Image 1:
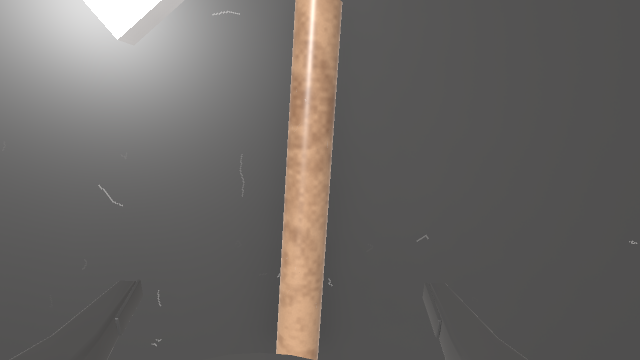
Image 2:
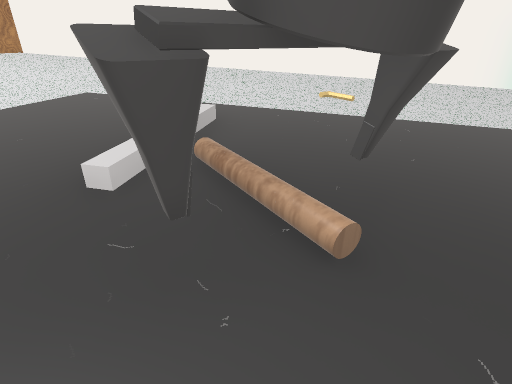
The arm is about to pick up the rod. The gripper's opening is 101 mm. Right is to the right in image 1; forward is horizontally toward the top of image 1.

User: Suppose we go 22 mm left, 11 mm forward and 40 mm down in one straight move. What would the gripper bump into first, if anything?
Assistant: The table
